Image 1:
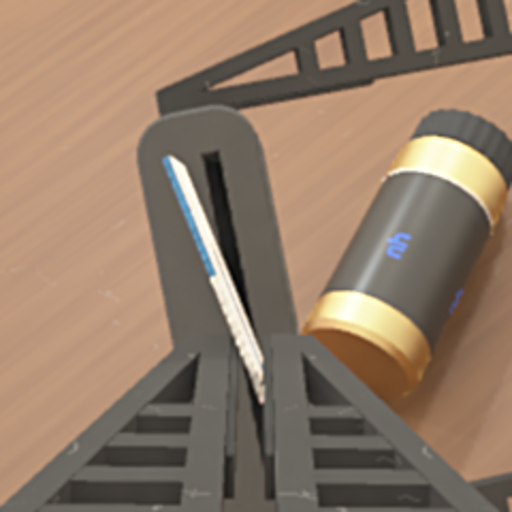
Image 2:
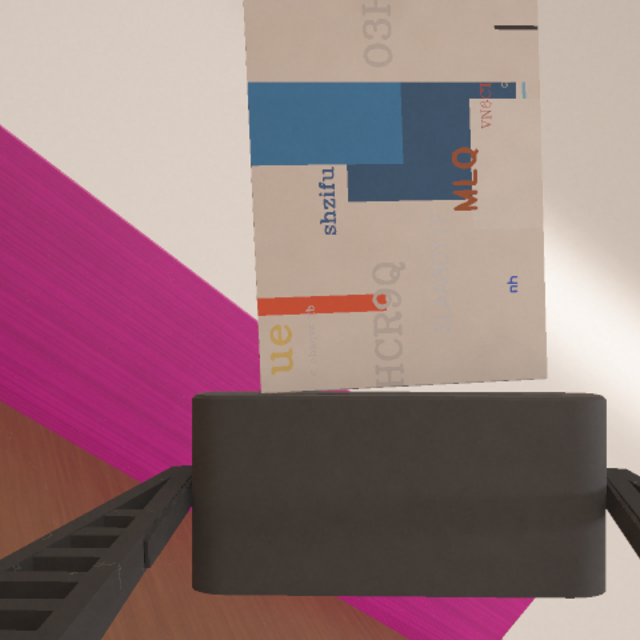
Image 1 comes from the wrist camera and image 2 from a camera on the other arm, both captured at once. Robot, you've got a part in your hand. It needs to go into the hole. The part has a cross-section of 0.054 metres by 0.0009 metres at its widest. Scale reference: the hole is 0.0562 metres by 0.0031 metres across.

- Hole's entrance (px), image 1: (241,311)
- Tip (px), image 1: (240,312)
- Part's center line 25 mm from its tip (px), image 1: (243,325)
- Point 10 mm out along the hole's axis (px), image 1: (239,314)
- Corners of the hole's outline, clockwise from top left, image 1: (201,154), (219,150), (282,470), (264,473)
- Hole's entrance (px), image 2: (408,394)
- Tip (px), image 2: (407,386)
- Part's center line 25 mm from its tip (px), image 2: (402,250)
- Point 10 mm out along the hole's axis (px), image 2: (408,340)
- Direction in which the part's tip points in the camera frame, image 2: [0.04, 1.00, 0.06]
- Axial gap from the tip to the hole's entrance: 1 mm
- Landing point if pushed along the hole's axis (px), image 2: (407,394)
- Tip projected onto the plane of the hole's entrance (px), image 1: (241,312)

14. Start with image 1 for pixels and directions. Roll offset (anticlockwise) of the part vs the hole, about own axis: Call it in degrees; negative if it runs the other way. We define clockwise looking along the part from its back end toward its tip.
11

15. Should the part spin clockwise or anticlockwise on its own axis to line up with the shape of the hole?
Clockwise

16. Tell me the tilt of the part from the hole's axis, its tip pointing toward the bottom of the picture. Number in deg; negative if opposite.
-2

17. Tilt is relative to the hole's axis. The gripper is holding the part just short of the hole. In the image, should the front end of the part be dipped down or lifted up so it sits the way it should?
down

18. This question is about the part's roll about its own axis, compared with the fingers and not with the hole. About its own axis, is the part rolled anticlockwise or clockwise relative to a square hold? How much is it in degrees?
Anticlockwise, 23°

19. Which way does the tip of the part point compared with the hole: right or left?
Left
